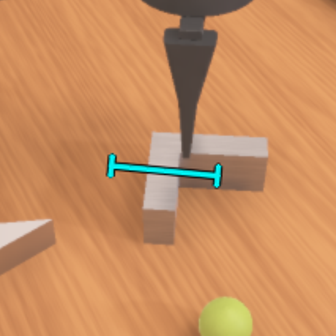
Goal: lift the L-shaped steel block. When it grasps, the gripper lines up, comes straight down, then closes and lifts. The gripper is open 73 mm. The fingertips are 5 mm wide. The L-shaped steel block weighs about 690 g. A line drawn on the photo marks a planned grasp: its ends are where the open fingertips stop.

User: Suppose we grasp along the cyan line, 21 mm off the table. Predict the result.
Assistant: It's held firmly, and lifts cleanly.
